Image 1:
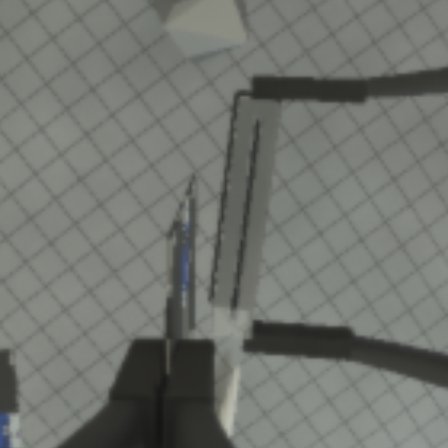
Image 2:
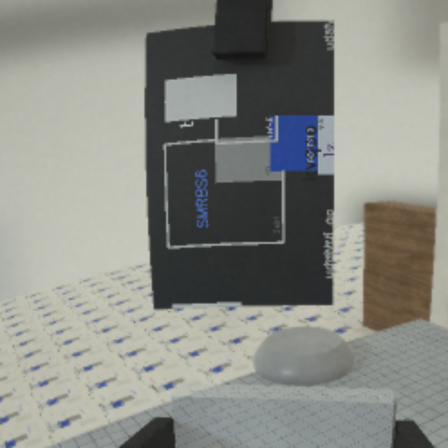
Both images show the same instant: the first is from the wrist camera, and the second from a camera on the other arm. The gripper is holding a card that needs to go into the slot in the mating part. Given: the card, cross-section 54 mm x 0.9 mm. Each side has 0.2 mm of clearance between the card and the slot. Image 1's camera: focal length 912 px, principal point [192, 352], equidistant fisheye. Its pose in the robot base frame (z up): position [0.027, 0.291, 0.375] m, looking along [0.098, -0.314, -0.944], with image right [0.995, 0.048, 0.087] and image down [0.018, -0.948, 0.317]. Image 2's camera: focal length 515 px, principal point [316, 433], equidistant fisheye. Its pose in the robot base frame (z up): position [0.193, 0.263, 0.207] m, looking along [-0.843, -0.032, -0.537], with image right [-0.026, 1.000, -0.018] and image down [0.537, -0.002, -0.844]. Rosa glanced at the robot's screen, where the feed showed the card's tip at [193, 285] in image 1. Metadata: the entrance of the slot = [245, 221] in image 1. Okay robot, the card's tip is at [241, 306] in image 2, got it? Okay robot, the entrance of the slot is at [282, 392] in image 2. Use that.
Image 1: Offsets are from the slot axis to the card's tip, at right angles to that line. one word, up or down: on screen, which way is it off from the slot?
down
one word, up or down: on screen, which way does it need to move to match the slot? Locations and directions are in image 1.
up
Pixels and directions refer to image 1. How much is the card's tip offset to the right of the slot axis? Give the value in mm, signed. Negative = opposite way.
-12.7
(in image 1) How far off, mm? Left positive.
12.7 mm
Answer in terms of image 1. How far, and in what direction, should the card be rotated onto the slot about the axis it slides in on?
5.9 degrees clockwise
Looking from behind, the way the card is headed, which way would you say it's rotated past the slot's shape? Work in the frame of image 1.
Counterclockwise.
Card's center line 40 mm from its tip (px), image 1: [184, 330]
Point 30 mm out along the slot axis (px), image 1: [246, 242]
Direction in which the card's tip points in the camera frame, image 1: [0.05, -0.30, 0.95]
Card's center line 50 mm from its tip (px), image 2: [237, 137]
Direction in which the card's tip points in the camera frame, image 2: [0.00, 0.91, 0.42]
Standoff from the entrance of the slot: 22.7 mm
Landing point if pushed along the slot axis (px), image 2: [244, 378]
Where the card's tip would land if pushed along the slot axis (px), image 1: [197, 265]
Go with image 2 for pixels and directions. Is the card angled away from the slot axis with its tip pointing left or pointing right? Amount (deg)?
0.0 degrees
